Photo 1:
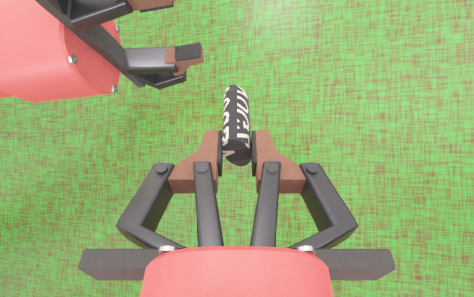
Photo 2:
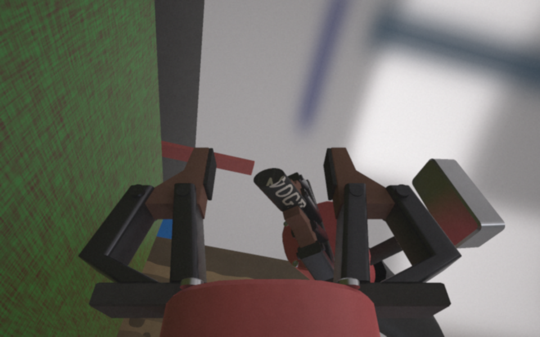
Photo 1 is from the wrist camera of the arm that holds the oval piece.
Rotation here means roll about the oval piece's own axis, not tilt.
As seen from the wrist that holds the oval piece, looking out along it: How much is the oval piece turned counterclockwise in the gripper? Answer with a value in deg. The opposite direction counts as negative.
+18
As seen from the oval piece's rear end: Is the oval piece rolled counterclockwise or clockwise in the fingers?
Counterclockwise
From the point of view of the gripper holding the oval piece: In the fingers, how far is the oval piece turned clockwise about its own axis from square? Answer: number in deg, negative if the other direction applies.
-18
